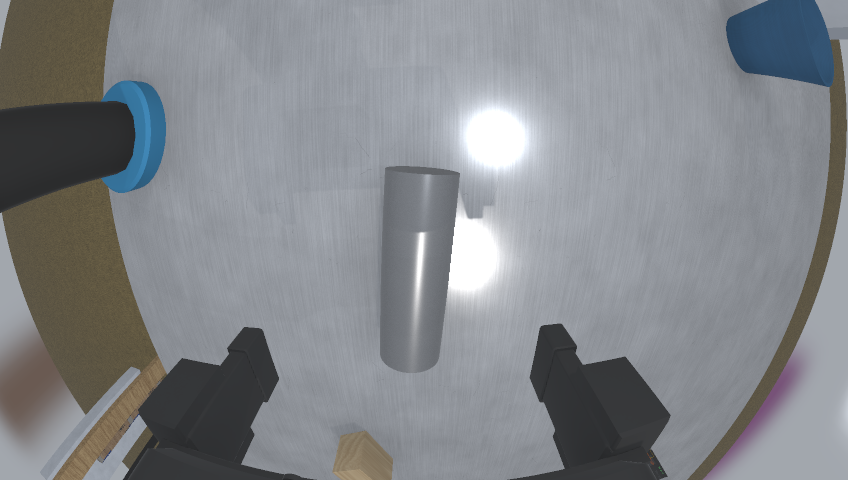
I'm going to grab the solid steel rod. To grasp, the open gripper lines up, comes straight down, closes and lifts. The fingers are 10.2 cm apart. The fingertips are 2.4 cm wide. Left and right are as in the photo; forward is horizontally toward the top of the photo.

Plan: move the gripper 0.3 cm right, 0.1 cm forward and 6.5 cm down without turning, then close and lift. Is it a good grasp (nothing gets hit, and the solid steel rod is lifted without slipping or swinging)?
No

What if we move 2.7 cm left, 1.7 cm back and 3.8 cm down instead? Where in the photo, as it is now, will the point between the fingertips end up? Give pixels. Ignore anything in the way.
[350, 337]
